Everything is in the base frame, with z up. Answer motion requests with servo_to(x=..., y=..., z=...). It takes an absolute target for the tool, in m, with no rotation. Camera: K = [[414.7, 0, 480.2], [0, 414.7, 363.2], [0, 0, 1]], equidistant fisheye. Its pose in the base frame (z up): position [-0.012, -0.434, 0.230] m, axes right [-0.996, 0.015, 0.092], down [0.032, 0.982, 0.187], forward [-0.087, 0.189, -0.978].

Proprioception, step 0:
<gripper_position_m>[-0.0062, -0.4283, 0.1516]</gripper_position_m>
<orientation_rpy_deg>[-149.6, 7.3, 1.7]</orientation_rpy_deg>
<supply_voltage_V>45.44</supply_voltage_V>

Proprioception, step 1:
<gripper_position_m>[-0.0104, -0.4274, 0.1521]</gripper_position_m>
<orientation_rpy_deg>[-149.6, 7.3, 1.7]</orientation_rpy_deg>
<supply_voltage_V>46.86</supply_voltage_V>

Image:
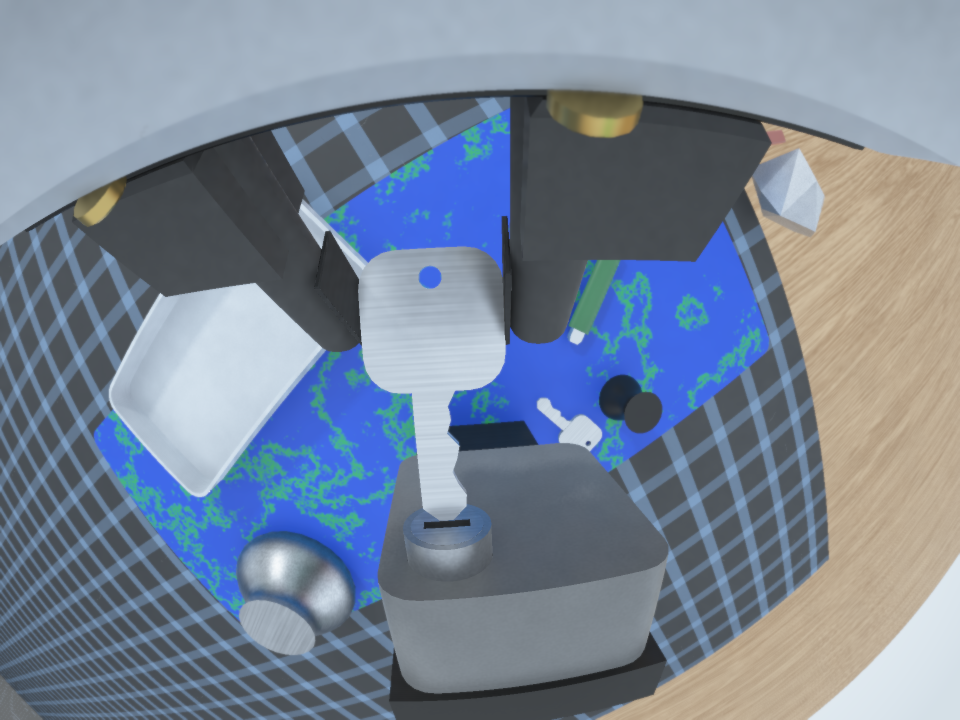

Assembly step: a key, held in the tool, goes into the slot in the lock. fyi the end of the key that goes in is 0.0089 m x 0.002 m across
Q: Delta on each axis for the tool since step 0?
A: [-0.0042, 0.0009, 0.0005]

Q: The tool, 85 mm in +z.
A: servo_to(x=-0.0104, y=-0.4274, z=0.2371)

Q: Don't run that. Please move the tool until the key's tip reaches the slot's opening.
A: servo_to(x=-0.0104, y=-0.4259, z=0.1524)
